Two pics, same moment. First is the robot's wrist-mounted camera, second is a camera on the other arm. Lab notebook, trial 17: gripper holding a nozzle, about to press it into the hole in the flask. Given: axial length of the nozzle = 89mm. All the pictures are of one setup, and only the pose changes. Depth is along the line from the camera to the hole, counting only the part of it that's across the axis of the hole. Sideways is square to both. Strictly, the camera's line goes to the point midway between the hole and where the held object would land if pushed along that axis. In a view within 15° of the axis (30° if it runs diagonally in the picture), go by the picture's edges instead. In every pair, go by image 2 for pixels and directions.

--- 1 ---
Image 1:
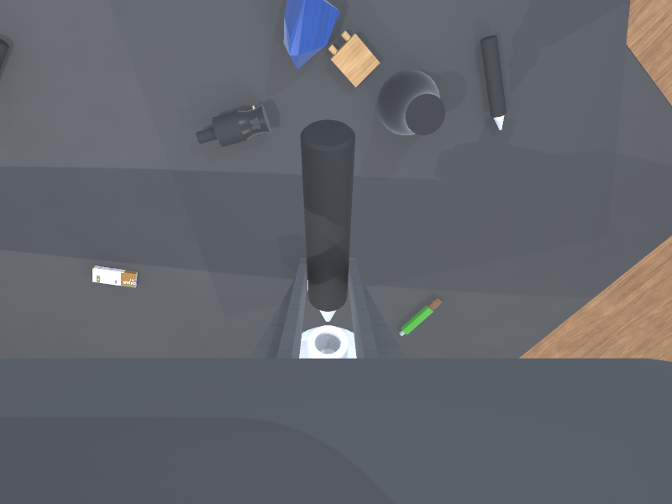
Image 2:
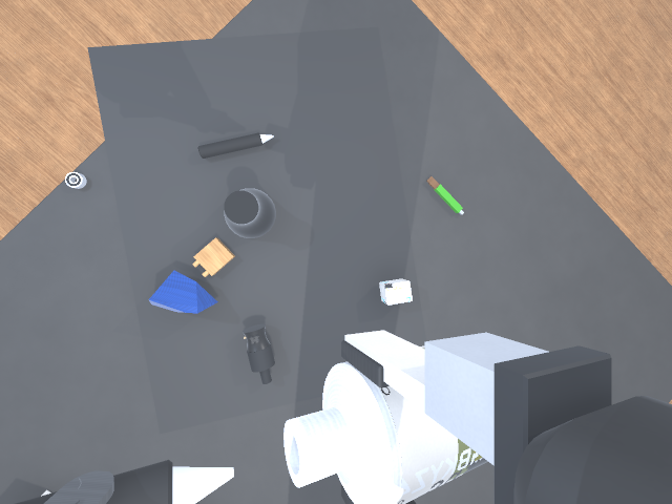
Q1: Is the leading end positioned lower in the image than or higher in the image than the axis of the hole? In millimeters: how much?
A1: 0 mm
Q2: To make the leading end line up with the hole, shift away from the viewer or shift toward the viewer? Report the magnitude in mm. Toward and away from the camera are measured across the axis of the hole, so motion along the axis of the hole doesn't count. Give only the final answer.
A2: 0 mm
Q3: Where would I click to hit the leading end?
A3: (233, 472)
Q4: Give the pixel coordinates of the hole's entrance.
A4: (292, 452)

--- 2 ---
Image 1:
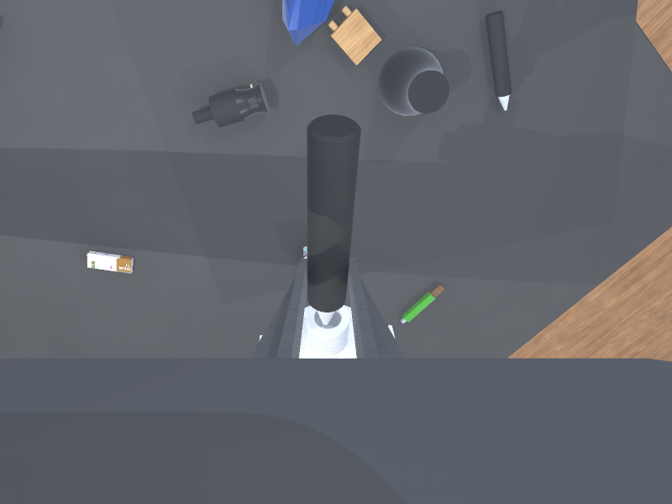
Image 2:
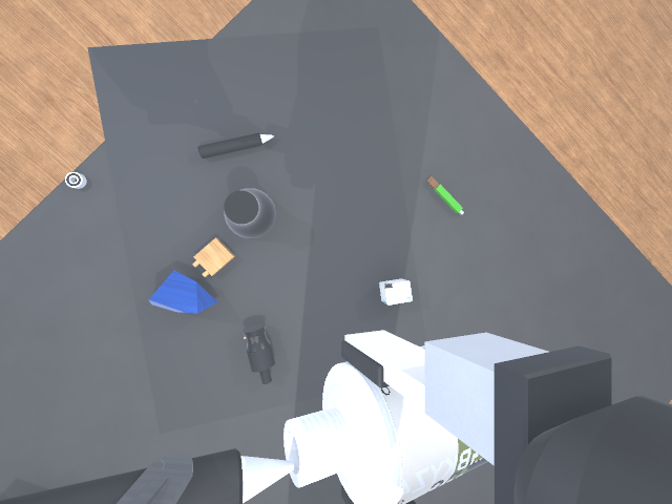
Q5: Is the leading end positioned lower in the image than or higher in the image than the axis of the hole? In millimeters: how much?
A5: lower, 3 mm
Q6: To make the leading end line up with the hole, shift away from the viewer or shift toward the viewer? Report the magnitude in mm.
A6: away, 2 mm
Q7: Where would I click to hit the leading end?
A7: (292, 465)
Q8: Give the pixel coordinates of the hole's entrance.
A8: (292, 452)

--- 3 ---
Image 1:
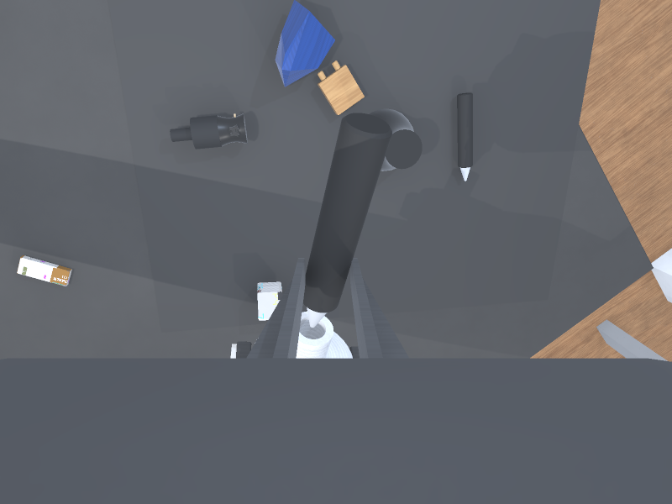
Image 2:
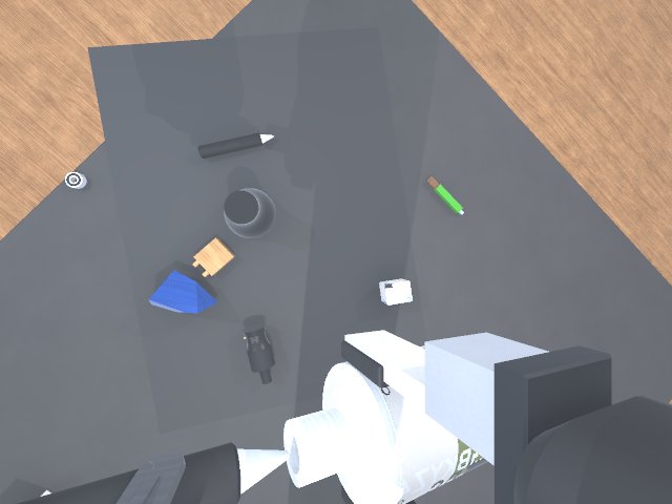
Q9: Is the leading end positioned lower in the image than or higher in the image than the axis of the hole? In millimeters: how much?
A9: 0 mm
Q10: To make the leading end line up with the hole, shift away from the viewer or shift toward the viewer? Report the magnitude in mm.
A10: 0 mm
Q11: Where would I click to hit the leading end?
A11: (287, 454)
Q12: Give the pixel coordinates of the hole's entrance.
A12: (292, 452)

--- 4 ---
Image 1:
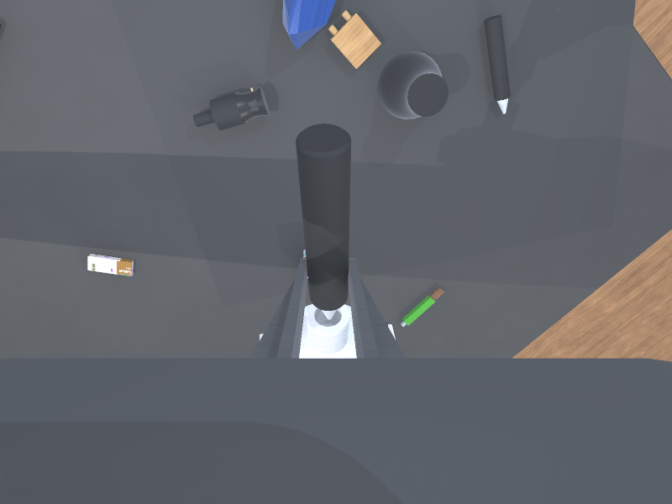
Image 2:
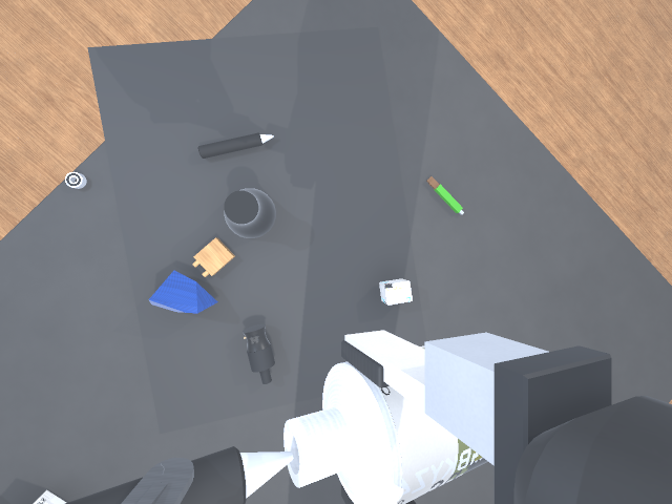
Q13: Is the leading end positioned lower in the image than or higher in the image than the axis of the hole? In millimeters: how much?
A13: lower, 1 mm
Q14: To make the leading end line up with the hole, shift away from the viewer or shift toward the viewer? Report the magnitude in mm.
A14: away, 2 mm
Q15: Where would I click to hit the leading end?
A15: (291, 455)
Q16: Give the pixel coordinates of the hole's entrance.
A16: (292, 452)

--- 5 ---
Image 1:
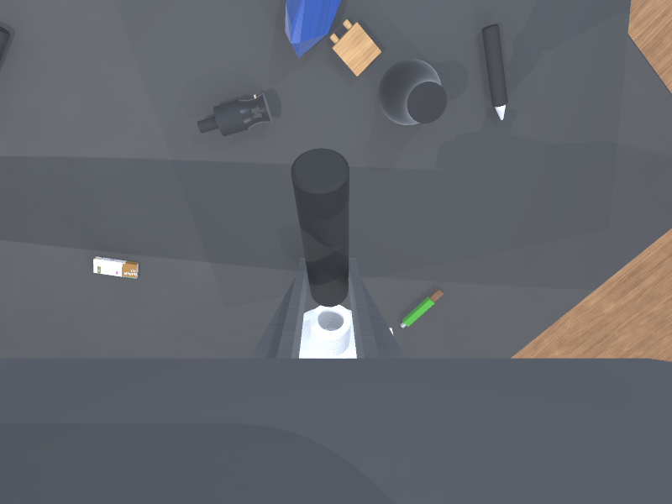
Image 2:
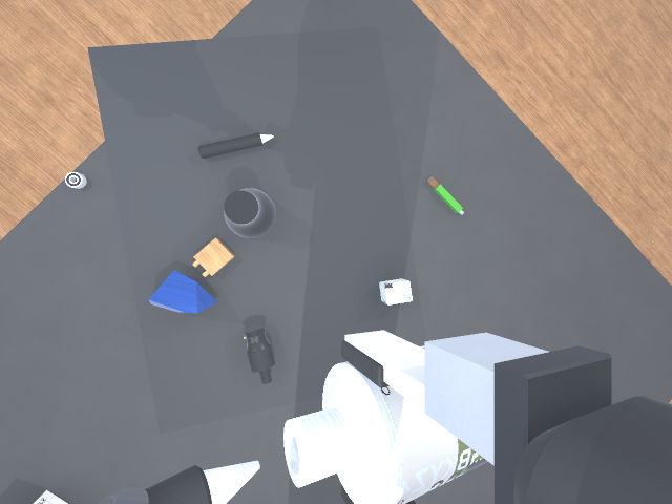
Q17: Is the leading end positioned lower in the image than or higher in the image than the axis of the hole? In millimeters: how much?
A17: 0 mm
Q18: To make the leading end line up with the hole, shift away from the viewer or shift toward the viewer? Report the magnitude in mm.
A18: 0 mm
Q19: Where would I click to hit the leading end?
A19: (258, 464)
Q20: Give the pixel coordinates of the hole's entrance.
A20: (292, 452)
